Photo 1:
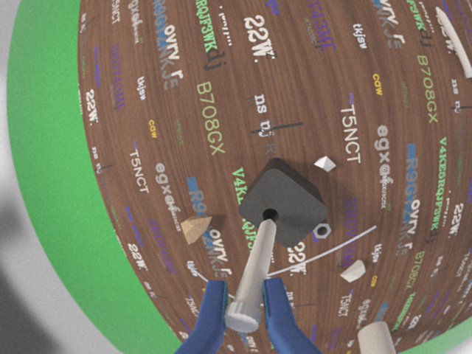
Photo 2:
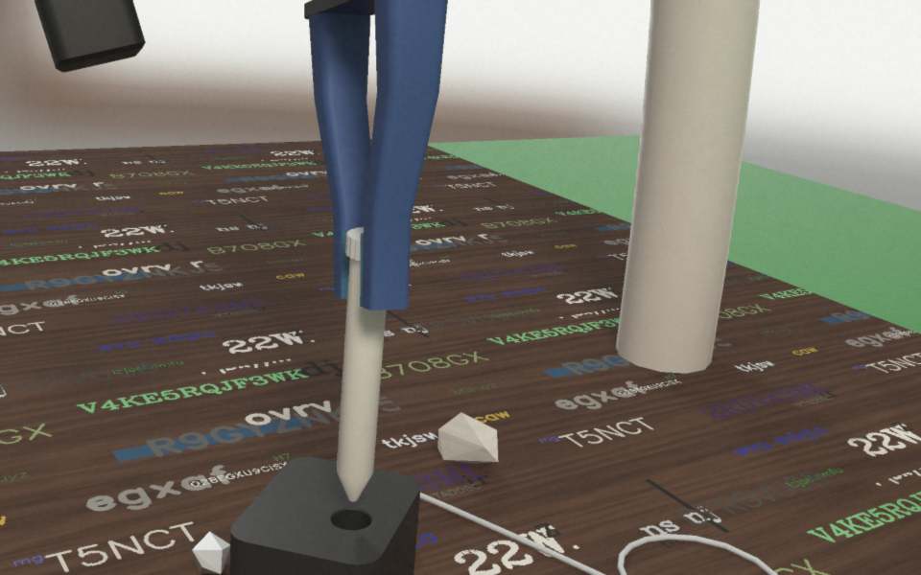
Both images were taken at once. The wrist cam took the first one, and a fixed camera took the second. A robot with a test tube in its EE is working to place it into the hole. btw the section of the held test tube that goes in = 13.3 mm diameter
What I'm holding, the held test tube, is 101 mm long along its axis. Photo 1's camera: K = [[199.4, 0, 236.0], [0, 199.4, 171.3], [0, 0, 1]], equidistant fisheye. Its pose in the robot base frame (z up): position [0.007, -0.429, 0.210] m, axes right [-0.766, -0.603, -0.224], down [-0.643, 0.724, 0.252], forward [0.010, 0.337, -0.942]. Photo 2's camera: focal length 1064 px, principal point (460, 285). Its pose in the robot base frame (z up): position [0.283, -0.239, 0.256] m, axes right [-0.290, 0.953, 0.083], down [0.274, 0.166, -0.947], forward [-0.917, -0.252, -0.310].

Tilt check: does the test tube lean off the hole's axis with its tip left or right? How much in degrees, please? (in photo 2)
1 deg left
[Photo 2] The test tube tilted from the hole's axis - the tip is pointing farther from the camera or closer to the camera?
farther
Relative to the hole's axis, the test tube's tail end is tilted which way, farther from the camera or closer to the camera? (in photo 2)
closer
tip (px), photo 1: (269, 220)
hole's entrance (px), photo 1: (270, 216)
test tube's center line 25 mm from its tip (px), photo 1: (265, 236)
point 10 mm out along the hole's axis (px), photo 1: (269, 221)
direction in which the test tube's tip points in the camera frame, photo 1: [0.26, -0.25, 0.93]
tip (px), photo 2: (352, 499)
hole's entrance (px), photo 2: (351, 518)
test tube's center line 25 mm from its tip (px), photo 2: (357, 438)
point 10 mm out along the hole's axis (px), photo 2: (352, 494)
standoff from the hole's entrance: 8.2 mm
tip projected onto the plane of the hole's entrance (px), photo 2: (351, 518)
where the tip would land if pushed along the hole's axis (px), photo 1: (270, 216)
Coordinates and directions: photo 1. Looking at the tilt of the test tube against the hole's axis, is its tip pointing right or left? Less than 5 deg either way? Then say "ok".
ok
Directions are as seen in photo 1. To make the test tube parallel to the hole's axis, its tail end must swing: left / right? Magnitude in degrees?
2 deg right
